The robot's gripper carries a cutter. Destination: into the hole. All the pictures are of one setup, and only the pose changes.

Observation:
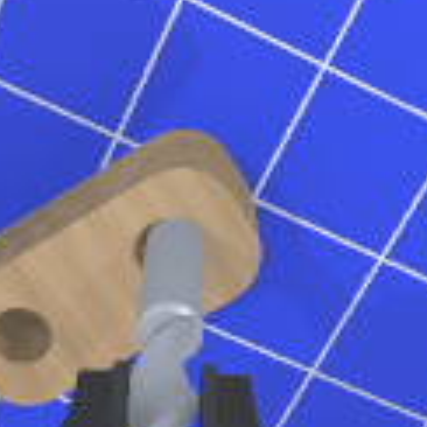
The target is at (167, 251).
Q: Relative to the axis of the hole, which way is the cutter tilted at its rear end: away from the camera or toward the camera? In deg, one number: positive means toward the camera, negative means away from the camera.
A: 2

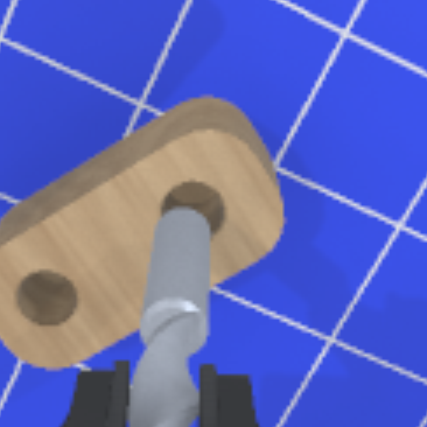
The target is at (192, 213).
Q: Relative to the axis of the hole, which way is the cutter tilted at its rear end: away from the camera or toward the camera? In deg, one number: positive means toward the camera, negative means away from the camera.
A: -1

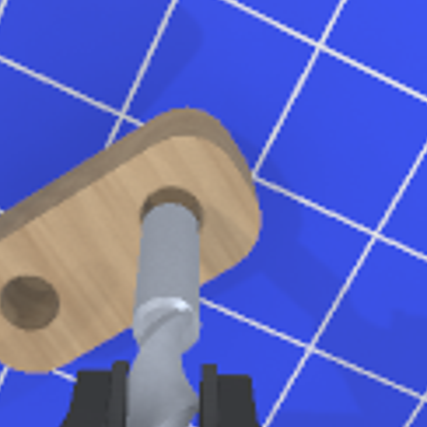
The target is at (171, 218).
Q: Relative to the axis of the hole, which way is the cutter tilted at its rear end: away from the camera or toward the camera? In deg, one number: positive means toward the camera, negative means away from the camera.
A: -4

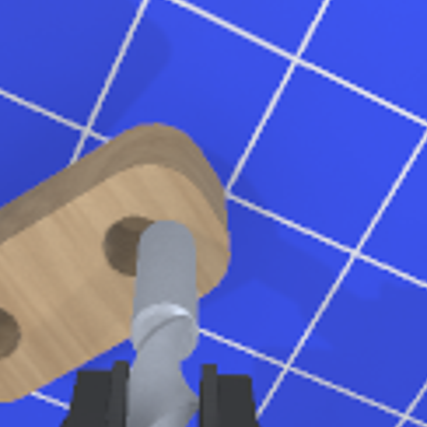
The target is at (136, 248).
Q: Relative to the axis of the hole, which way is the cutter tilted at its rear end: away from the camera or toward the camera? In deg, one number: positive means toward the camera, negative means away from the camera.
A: 3

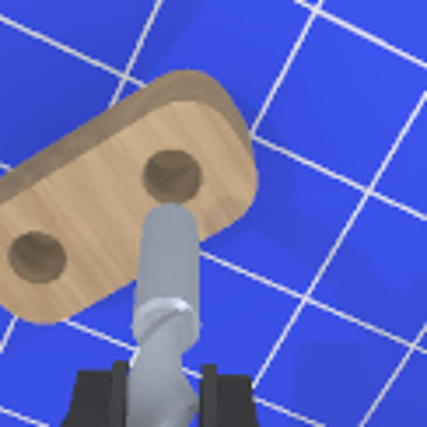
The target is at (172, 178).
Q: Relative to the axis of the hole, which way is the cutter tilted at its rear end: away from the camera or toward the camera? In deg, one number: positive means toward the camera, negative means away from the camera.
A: 0

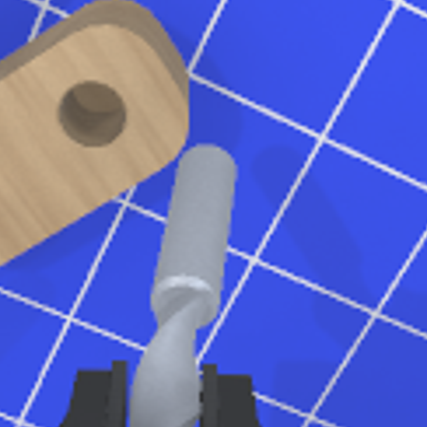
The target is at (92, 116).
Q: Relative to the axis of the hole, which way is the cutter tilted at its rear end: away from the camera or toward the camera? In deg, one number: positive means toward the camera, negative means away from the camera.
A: -12

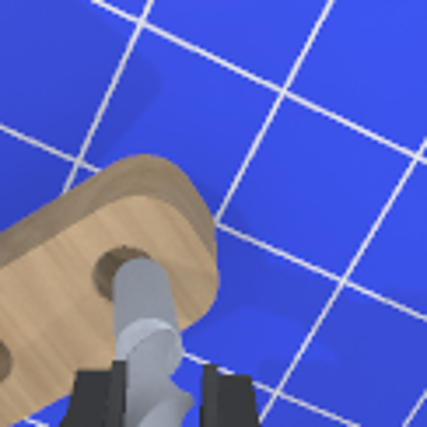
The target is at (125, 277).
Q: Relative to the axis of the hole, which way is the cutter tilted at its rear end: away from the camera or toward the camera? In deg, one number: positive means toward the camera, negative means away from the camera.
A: 10

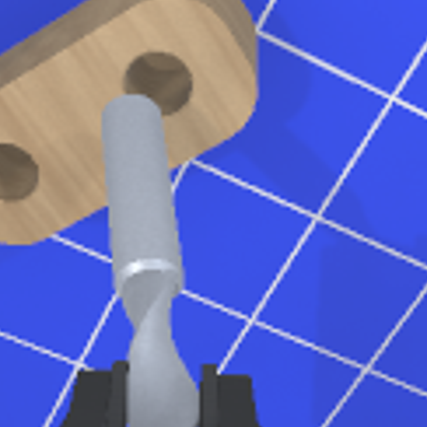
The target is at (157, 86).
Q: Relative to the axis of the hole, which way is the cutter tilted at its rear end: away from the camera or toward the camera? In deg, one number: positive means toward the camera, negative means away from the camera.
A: -12
